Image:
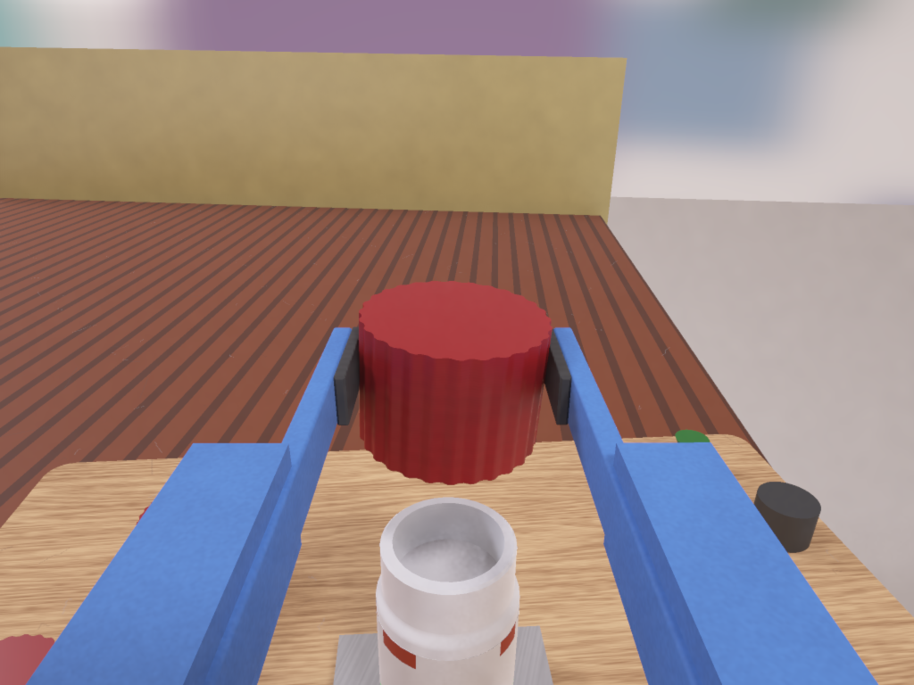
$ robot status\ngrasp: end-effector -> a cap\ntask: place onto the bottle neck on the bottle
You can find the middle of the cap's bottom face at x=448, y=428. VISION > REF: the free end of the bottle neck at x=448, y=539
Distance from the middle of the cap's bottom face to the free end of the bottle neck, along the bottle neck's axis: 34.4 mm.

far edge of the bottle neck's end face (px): x=449, y=497
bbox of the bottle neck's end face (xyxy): [382, 497, 514, 590]
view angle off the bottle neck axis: 47.9°
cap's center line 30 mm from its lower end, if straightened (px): x=449, y=315
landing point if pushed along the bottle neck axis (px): x=446, y=536
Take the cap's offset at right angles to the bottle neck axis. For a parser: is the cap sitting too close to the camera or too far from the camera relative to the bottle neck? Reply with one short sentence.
It is too far from the camera.
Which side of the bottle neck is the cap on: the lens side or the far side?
the far side
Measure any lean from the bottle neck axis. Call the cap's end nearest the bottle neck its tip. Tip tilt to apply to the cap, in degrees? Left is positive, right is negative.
-2.8°
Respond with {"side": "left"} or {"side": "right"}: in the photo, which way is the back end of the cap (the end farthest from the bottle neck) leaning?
{"side": "right"}
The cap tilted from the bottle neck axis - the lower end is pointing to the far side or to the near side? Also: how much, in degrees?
far side, 1.9°
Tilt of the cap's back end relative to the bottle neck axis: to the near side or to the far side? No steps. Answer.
near side
